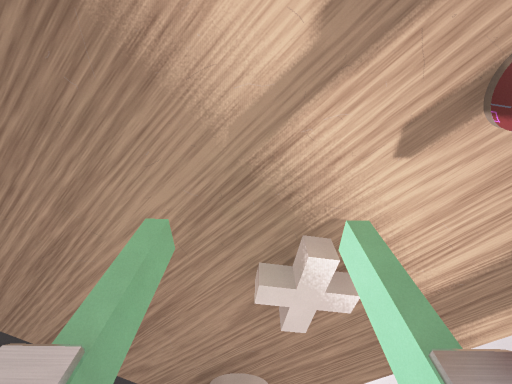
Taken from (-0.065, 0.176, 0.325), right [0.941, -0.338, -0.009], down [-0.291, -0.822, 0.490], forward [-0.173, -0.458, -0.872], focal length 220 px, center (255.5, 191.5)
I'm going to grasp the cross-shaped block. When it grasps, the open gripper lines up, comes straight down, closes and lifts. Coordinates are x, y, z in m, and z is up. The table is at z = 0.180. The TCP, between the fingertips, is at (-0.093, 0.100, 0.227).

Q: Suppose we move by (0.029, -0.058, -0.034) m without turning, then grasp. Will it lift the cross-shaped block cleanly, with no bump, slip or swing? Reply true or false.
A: true

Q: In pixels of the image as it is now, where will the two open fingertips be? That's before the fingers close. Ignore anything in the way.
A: (256, 248) and (375, 249)

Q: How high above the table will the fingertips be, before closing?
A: 0.013 m

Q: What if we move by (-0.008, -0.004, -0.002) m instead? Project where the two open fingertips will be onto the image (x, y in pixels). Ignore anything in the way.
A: (165, 237) and (327, 239)

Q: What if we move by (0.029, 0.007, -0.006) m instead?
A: (216, 202) and (389, 203)

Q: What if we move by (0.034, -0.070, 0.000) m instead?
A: (268, 293) and (407, 295)
